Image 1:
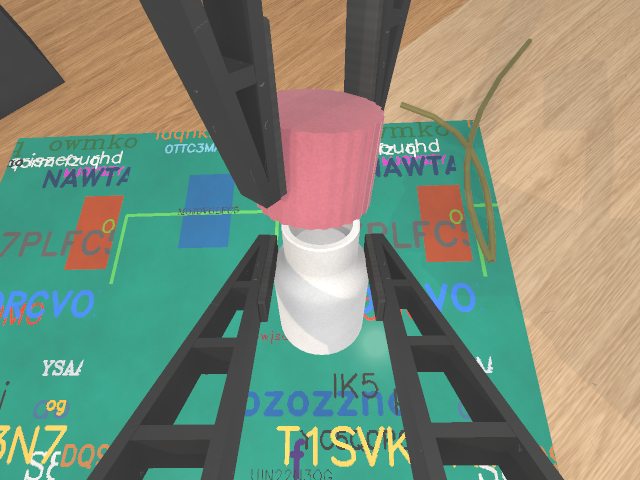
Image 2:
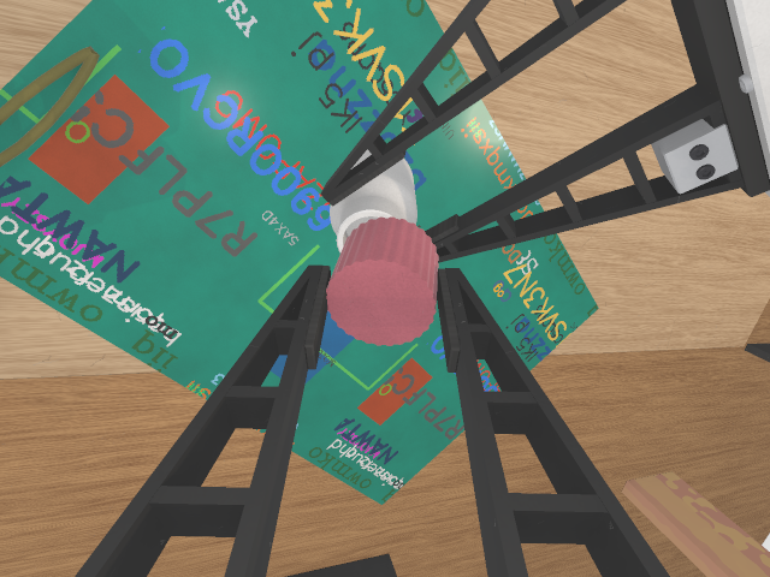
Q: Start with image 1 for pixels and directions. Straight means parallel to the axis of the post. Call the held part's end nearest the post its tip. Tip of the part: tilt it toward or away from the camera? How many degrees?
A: Away, 6°
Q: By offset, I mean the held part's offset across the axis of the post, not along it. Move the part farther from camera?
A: Yes
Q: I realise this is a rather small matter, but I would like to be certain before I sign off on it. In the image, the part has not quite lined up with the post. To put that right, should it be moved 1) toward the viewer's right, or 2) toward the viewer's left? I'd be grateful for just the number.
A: 1
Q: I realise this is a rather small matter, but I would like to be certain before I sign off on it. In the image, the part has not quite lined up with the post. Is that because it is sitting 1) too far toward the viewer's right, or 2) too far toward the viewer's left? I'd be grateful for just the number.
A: 2
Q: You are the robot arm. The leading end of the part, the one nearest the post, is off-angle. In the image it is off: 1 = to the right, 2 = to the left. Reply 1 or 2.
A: 2
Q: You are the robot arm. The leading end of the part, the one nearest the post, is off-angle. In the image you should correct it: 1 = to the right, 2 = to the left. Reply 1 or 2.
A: 1
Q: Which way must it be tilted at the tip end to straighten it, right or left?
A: right
